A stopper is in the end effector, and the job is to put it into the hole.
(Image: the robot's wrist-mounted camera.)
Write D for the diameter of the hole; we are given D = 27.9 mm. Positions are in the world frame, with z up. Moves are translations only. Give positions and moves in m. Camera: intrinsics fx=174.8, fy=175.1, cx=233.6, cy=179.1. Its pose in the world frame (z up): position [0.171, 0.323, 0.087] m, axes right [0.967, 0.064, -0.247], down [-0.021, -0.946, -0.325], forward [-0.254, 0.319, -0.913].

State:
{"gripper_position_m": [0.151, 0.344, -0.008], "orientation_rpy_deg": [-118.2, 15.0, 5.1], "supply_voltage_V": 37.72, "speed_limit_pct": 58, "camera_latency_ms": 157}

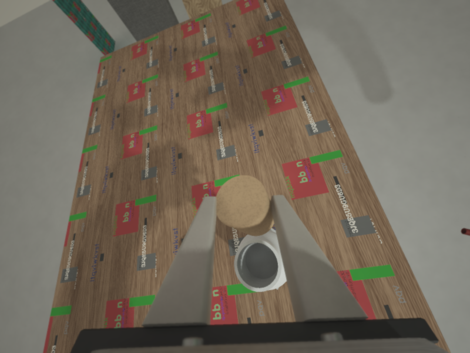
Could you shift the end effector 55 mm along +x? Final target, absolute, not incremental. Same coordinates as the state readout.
[0.206, 0.344, -0.008]
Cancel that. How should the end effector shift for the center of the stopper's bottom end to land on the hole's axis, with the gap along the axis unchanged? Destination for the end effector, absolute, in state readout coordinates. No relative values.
[0.151, 0.313, -0.008]
